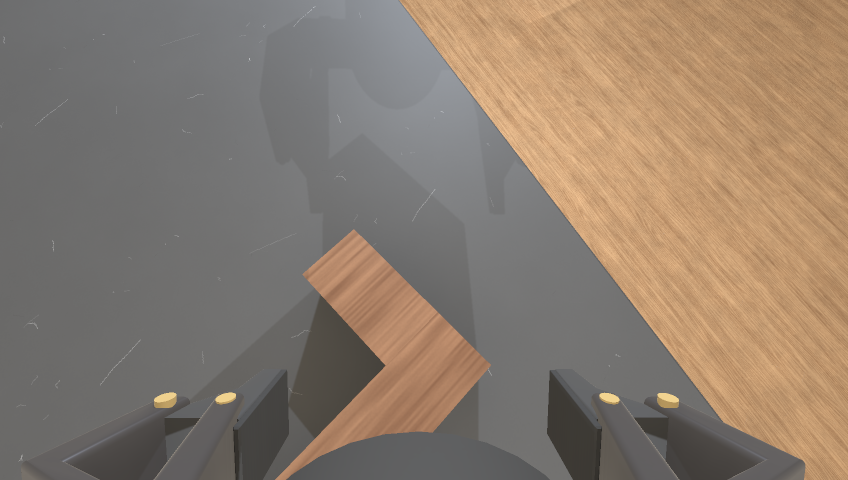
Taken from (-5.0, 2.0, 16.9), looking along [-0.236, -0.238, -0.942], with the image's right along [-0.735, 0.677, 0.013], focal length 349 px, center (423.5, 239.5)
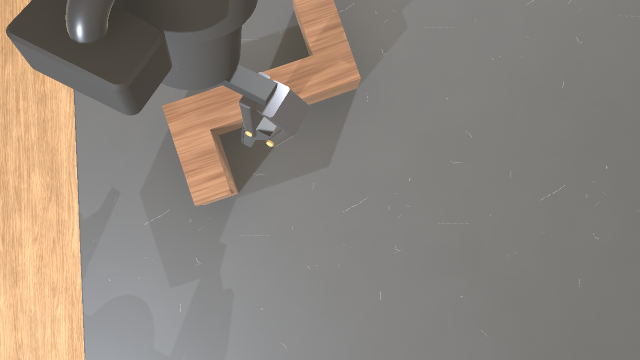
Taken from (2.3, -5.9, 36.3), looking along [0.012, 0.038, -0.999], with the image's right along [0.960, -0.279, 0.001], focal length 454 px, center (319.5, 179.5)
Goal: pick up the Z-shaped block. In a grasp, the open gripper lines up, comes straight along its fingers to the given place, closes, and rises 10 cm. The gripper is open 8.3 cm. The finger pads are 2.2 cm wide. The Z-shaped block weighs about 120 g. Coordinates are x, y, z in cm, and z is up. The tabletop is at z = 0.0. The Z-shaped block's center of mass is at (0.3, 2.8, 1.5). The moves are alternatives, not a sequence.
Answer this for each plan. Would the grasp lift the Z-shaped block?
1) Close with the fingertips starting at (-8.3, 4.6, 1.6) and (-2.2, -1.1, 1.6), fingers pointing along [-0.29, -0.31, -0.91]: Yes
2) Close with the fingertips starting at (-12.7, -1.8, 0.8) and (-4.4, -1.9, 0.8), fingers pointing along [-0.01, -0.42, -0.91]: No
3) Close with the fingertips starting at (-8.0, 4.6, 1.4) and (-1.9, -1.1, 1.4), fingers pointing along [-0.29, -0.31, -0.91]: Yes
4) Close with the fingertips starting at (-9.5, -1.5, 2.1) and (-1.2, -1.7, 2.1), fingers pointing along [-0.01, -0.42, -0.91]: Yes
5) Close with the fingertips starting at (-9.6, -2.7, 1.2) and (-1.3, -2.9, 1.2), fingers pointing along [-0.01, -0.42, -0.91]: Yes
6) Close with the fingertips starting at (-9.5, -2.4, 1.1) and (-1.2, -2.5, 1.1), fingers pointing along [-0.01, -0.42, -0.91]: Yes
